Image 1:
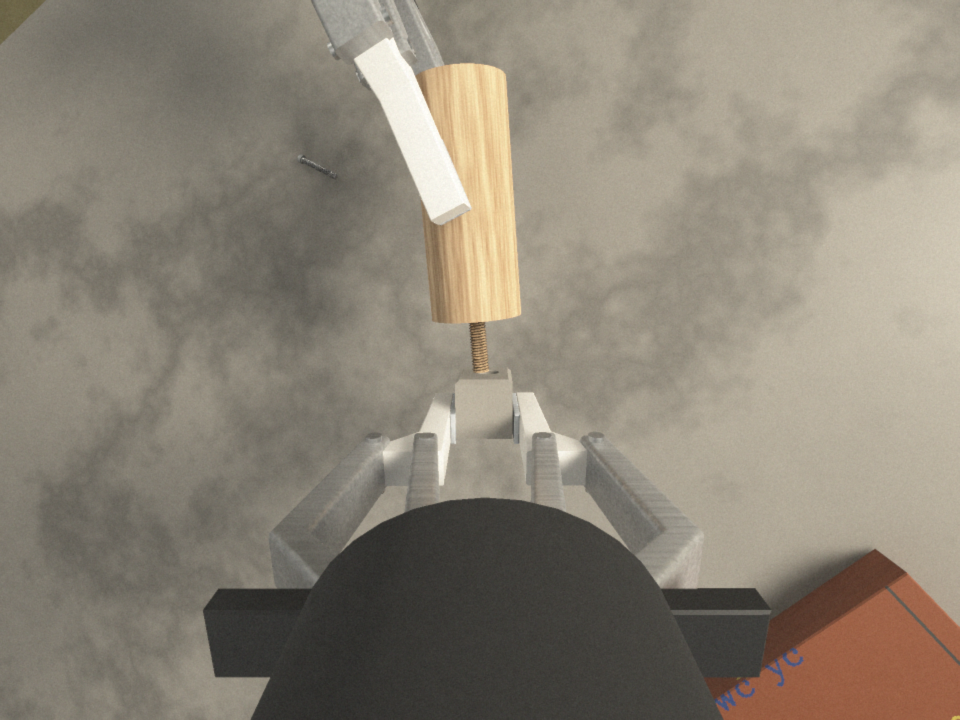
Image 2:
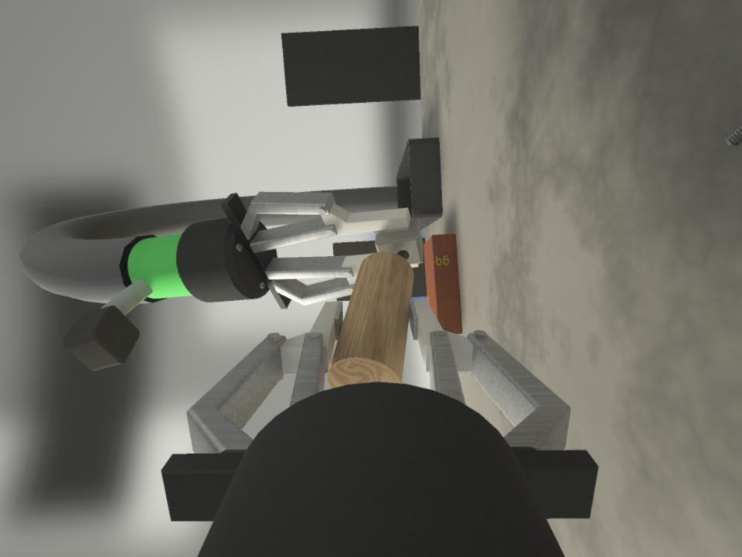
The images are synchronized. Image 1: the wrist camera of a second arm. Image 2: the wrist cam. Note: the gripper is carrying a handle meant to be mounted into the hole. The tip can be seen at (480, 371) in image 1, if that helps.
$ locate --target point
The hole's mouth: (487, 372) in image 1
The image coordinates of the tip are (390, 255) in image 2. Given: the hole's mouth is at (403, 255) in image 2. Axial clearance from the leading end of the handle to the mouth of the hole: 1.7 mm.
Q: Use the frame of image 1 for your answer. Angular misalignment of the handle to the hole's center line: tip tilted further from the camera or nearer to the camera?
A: Further

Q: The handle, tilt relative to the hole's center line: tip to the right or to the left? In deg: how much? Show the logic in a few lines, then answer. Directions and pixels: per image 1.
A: Tip at (480, 371)
50 mm back along its center line: (469, 223)
If it were straight, that would be at (480, 223)
The difference has a component of 11.1 px to the left
At about 3.02 px/mm, that's 11.1 / 3.02 = 3.7 mm
Its back end leans asin(3.7 / 50) = 4° that way, so its tip points to the right
Final answer: 4° right

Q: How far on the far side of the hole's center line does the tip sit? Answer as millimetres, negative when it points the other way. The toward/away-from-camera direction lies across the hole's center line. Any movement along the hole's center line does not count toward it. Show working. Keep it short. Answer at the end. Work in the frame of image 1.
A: Image 1: tip at (480, 371), hole at (487, 372)
Image 2: tip at (390, 255), hole at (403, 255)
Let g be the gap along the axis, d the offset away from image 1's camera, and s the offset to the right in image 1
s ≈ -2.4 mm
In image 1 it looks 0.3 mm out along the axis: 0.98 g + 0.19 d = 0.3
In image 2 it looks -7.7 mm across the axis (right is positive): 0.96 d + 0.26 s = -7.7
Solving: g = 1.7 mm, d = -7.4 mm
Final answer: -7.4
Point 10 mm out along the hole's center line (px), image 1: (487, 344)
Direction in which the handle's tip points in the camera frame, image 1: [0.08, 0.98, 0.20]
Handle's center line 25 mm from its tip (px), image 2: (384, 281)
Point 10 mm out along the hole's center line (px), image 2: (402, 265)
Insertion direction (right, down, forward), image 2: [0.10, -0.65, 0.76]
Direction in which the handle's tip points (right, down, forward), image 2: [0.15, -0.59, 0.79]
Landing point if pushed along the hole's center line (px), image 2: (390, 254)
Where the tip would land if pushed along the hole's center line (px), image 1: (480, 376)
